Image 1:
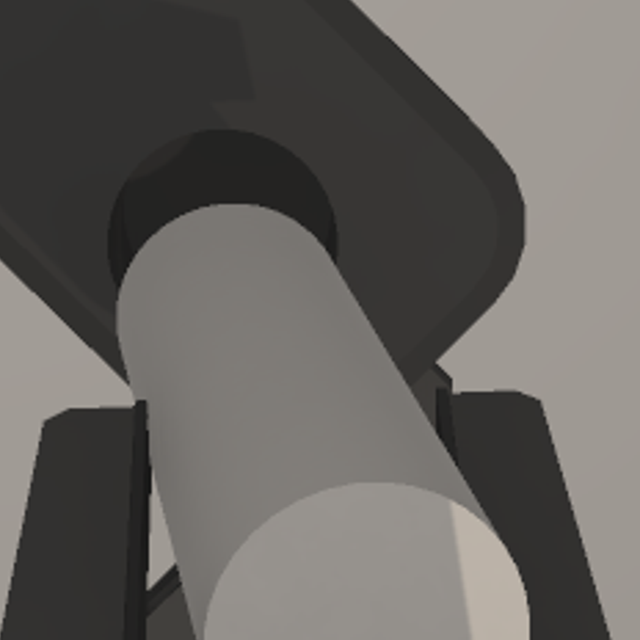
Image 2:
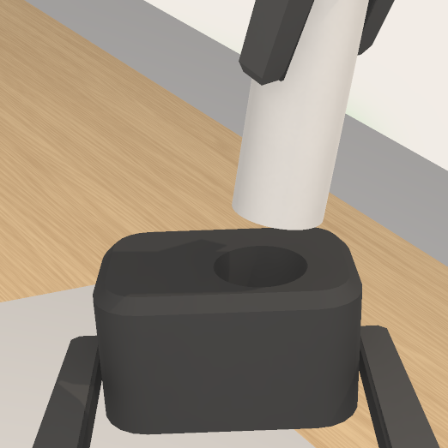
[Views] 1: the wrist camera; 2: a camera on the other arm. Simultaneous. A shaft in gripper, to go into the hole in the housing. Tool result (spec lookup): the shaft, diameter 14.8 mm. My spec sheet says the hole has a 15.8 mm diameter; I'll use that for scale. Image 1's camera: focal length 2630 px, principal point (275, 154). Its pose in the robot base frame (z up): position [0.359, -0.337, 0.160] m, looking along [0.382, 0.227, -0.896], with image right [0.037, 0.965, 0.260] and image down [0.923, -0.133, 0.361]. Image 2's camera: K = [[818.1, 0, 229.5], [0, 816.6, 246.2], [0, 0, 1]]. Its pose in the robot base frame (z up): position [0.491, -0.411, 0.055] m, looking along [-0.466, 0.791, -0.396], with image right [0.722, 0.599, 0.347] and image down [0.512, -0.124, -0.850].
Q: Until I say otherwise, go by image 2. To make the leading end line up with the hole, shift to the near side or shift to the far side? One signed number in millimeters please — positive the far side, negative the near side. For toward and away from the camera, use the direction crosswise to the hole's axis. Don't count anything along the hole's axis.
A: 2
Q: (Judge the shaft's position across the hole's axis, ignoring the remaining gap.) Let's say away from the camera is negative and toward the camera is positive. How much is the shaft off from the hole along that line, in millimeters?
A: +2 mm
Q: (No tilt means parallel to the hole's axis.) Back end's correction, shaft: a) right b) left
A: b
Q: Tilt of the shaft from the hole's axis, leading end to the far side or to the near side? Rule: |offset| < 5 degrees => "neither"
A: neither
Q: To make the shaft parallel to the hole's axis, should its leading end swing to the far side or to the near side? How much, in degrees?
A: 1 degree to the far side
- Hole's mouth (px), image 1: (222, 243)
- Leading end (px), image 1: (231, 315)
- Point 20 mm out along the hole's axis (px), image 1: (216, 286)
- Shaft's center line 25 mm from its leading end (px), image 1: (282, 437)
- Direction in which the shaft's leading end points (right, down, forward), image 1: [-0.13, -0.21, 0.97]
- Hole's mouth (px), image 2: (260, 265)
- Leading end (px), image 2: (277, 211)
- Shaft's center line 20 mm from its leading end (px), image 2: (299, 88)
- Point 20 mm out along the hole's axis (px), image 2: (258, 151)
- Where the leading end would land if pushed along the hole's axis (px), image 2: (277, 269)
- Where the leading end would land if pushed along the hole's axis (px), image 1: (233, 291)
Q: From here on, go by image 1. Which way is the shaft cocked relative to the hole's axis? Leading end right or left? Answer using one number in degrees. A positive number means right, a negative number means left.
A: -7
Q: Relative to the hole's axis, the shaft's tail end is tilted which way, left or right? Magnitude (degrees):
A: 7 degrees right
